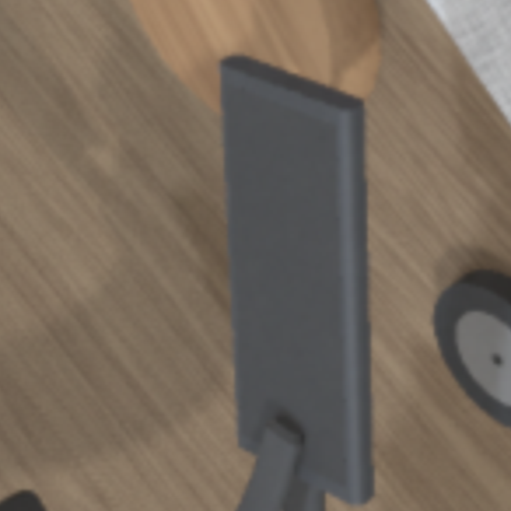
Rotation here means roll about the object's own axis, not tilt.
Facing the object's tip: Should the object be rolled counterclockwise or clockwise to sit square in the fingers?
counterclockwise
